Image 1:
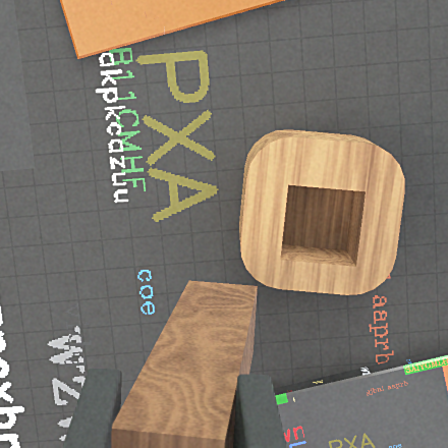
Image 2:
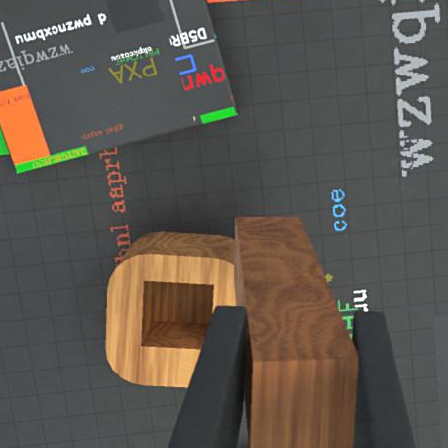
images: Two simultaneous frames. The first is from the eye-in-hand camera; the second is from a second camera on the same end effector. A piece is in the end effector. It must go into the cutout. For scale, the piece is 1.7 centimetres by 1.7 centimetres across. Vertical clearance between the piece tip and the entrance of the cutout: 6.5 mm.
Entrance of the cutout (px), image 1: (322, 226)
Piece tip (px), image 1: (221, 316)
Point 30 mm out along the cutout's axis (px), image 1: (339, 256)
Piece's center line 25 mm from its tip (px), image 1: (209, 352)
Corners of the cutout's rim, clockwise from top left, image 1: (288, 184), (365, 191), (356, 266), (280, 259)
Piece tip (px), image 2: (266, 247)
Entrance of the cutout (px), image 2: (177, 315)
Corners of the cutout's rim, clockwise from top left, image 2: (143, 280), (214, 284), (210, 349), (140, 346)
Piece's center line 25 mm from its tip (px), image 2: (274, 281)
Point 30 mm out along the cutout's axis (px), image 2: (159, 367)
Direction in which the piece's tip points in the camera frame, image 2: [-0.16, -0.19, 0.97]
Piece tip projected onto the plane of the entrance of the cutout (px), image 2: (267, 239)
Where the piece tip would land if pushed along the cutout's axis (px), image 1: (221, 307)
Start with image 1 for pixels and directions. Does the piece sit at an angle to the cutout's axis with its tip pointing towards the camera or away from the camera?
Away
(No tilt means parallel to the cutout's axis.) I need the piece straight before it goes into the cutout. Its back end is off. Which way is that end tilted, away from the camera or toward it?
Toward the camera.
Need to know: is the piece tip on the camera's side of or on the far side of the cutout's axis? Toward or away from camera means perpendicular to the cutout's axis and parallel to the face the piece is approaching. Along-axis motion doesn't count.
Far side
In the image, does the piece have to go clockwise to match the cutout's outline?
Yes.
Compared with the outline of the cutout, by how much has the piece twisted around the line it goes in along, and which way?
Anticlockwise, 2.1°.
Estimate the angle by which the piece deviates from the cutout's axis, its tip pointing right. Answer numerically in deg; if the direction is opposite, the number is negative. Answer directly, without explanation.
5.4
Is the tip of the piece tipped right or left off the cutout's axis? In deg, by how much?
5.4° right
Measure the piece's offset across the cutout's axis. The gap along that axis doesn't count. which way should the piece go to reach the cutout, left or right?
right
